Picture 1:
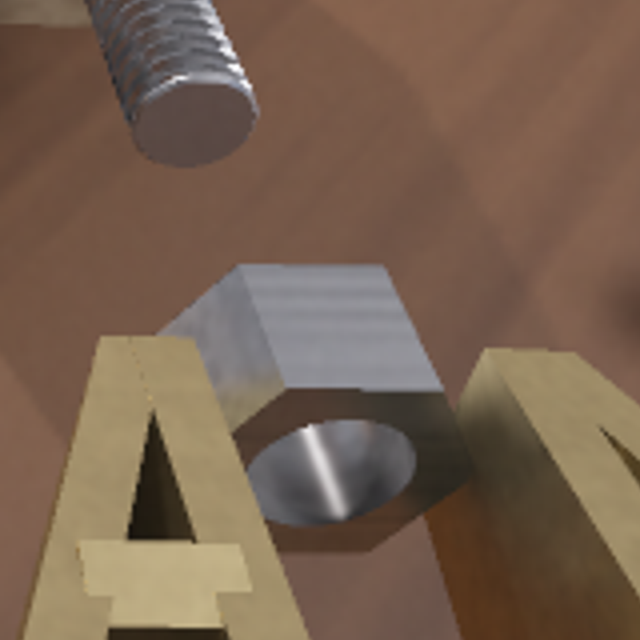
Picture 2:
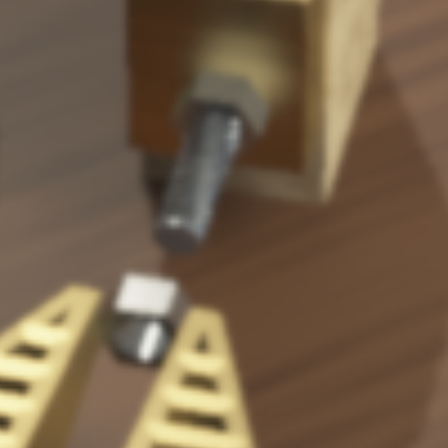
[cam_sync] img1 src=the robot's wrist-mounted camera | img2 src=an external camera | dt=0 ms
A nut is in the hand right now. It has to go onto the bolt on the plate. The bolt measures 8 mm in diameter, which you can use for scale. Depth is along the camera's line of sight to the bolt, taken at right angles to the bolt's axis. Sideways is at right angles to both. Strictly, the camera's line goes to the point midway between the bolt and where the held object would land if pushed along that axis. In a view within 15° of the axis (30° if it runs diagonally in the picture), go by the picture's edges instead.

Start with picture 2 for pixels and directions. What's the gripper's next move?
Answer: It's lined up and straight, so guide it straight on.
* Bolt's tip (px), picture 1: (195, 125)
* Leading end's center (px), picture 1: (278, 344)
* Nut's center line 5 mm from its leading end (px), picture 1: (315, 437)
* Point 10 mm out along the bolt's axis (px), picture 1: (251, 269)
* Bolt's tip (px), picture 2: (176, 239)
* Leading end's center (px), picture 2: (152, 306)
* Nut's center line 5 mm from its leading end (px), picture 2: (144, 330)
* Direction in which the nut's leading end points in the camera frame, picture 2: [0.09, -0.61, 0.78]
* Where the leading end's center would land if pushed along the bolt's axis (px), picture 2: (176, 239)
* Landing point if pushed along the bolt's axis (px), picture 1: (193, 126)
